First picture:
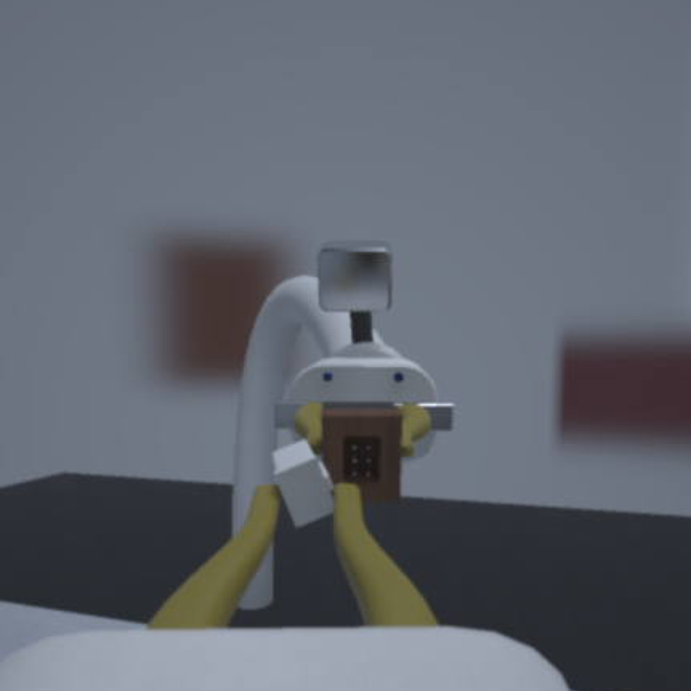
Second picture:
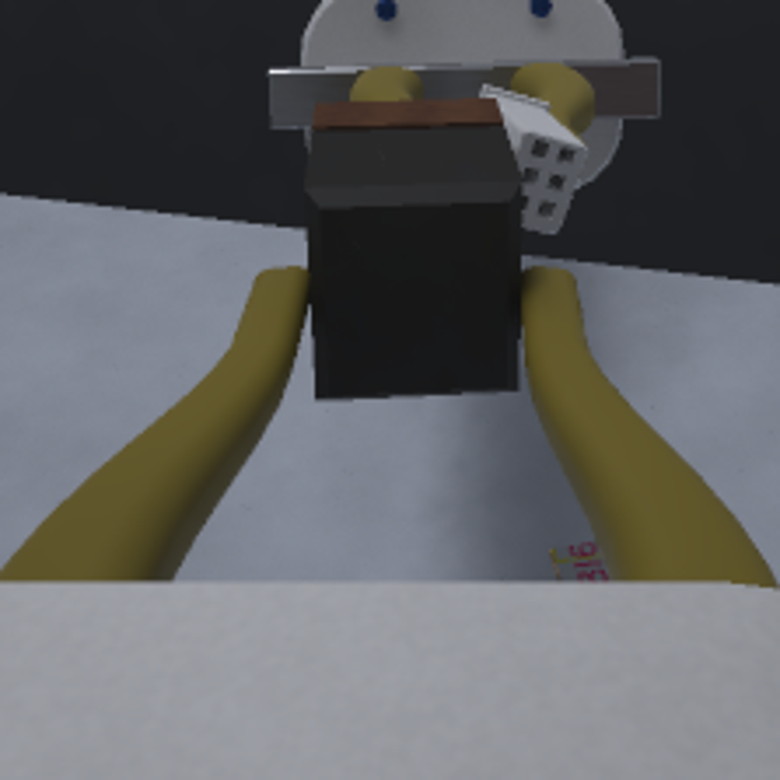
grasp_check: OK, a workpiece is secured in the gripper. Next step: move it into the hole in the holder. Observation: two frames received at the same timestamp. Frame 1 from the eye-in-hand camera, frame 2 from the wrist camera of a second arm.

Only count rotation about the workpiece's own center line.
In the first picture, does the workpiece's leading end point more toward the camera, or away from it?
away
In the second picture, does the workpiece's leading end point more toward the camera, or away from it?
toward
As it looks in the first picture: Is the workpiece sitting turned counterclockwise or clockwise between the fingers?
counterclockwise
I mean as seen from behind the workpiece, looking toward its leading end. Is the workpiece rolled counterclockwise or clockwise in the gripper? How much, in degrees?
20 degrees counterclockwise
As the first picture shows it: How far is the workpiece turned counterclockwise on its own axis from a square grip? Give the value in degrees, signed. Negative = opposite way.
+20
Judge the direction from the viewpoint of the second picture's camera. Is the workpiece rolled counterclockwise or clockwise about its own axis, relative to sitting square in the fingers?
clockwise
